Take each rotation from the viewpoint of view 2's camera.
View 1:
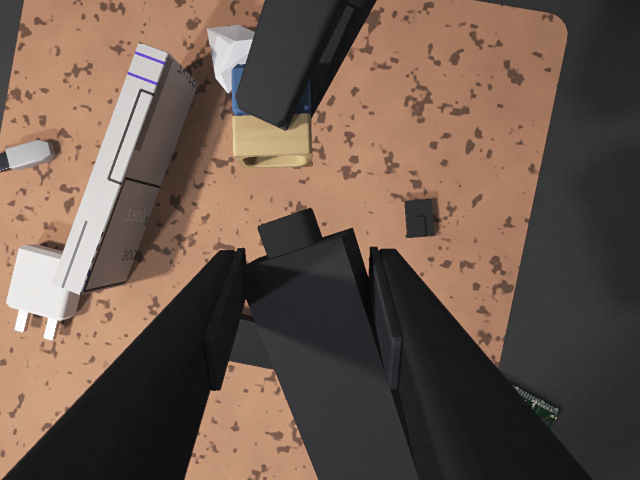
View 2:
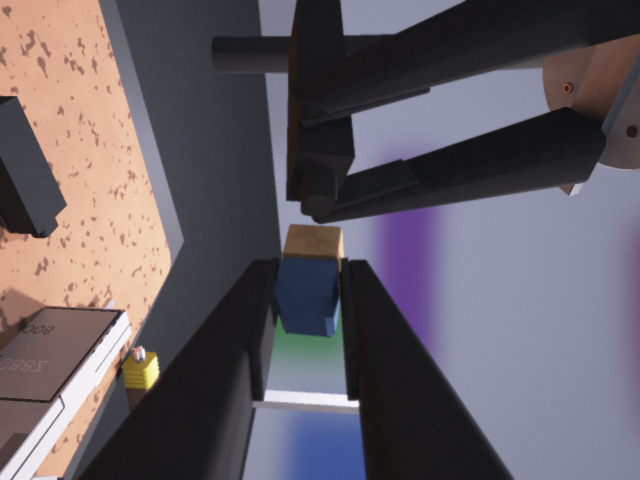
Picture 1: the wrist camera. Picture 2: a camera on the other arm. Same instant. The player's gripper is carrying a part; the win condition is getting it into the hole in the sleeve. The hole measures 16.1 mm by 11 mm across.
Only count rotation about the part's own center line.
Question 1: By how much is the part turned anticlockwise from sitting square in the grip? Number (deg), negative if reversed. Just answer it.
-15
